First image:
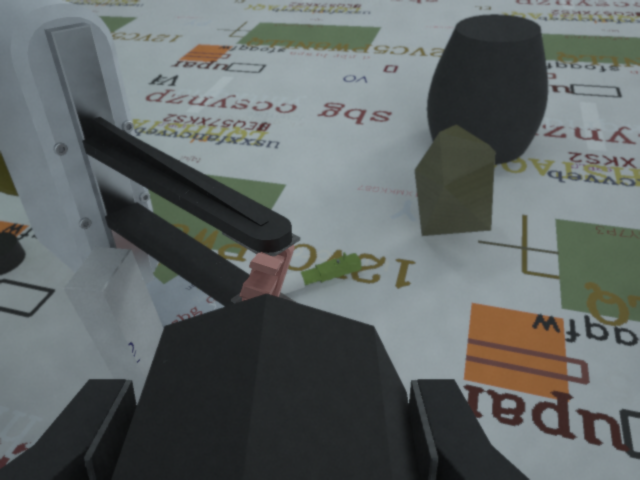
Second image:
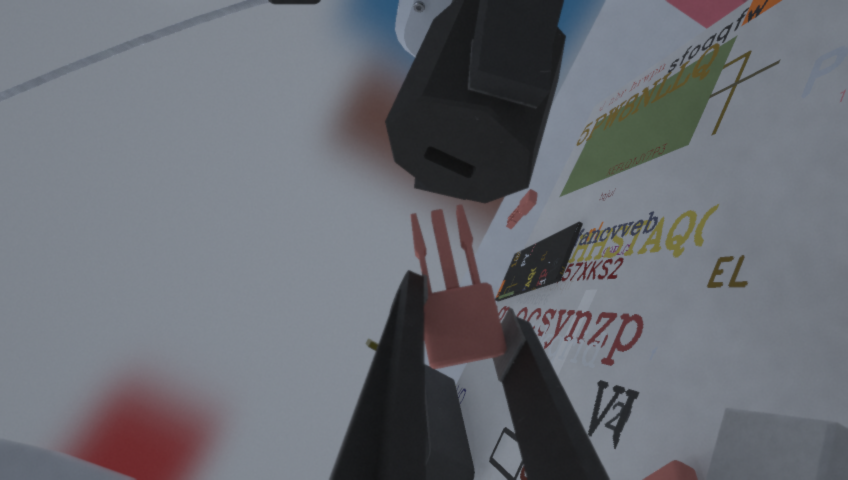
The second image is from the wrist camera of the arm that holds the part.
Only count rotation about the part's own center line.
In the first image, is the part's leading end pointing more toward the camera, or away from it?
toward
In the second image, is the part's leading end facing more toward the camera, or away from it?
away
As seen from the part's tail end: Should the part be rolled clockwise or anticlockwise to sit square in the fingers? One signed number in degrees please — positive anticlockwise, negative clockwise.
-18
